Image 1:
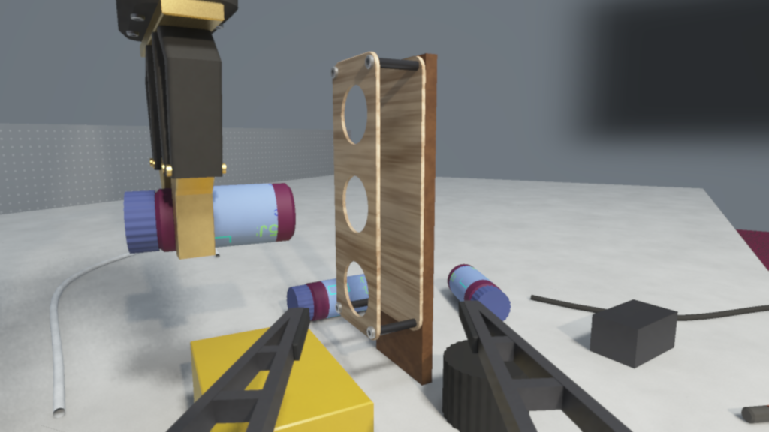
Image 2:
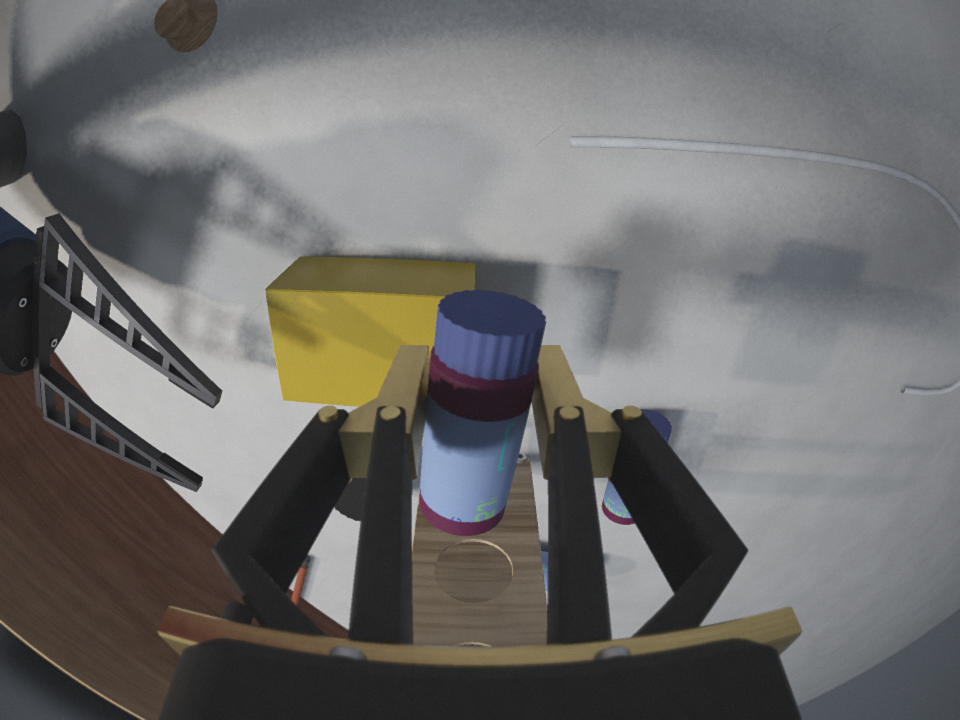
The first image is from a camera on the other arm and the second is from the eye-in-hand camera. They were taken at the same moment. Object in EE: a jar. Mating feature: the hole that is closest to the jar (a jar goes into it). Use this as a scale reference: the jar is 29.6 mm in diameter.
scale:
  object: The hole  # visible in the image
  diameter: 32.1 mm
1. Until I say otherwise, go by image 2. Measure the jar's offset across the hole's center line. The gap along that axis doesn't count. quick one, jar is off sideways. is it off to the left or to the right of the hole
to the left
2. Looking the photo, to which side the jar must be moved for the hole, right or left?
Right
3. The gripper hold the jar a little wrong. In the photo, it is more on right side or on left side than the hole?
Left side
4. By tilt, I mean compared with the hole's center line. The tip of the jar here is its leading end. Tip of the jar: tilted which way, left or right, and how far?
6° to the left
